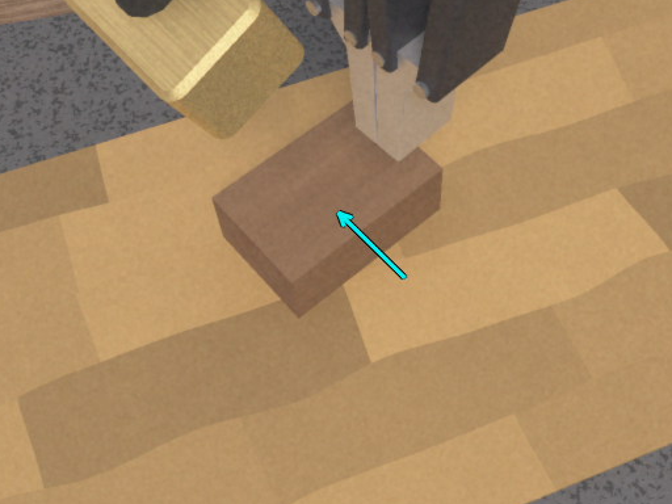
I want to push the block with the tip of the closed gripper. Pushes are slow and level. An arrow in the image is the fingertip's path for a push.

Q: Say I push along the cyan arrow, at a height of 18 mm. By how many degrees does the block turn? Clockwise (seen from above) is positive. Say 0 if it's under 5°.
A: 0
